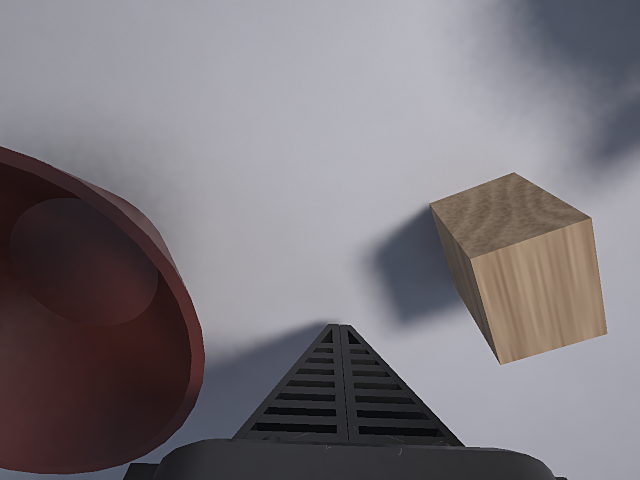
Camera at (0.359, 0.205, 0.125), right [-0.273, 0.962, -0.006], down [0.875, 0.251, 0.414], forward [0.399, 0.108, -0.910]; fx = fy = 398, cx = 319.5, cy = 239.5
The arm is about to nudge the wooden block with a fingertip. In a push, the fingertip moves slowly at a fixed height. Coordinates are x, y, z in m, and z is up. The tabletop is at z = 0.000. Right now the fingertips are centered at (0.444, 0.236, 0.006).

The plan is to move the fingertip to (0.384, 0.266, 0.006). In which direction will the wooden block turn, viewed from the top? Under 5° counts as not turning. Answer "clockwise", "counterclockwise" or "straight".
clockwise

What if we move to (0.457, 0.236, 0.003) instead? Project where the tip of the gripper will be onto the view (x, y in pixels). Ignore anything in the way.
(329, 351)
